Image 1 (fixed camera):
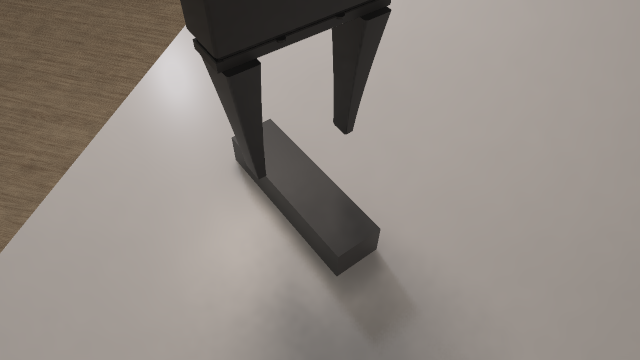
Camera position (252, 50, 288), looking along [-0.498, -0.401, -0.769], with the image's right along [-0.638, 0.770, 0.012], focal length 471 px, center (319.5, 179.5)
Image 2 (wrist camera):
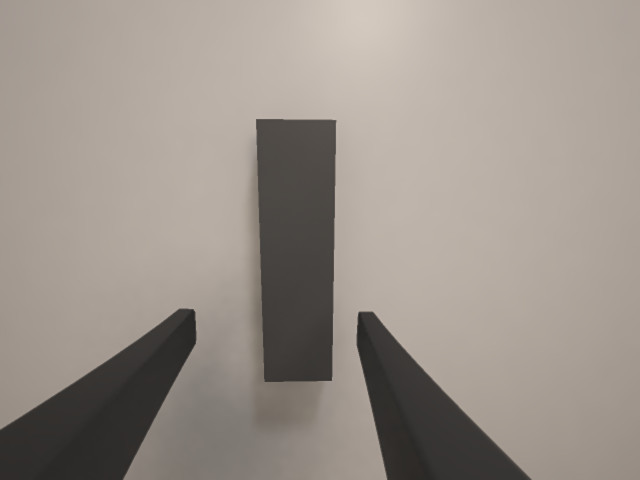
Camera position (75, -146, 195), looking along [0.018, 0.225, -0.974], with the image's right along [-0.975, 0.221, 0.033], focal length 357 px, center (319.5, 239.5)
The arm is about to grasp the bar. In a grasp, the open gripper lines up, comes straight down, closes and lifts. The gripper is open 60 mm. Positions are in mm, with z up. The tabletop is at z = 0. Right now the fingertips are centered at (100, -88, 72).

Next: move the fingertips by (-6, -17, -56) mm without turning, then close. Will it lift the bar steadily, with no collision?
Yes.

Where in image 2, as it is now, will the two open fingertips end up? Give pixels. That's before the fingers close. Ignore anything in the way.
(230, 244) and (346, 246)

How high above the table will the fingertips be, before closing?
16 mm
